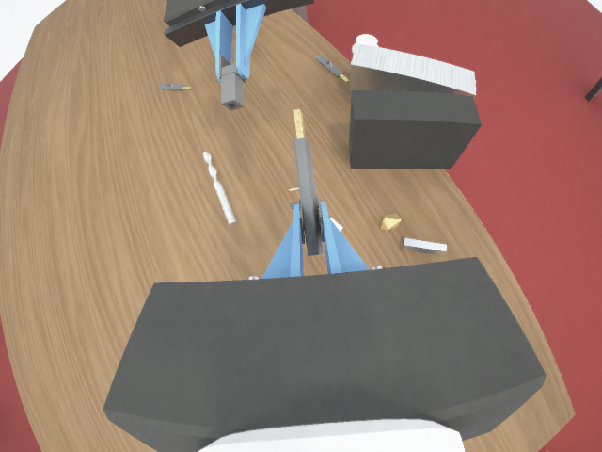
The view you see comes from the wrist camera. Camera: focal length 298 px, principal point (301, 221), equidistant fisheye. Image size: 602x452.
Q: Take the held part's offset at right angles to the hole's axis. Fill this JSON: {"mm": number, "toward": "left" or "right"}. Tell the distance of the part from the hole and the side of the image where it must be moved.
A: {"mm": 32.6, "toward": "left"}

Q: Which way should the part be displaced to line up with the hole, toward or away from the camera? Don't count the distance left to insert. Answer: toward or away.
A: away

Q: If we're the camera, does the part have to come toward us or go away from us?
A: away from us

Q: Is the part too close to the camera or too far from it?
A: Too close

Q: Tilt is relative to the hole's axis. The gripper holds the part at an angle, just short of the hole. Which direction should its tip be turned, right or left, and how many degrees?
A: Right, 2 degrees

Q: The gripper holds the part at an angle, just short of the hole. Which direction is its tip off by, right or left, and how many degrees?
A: Left, 2 degrees
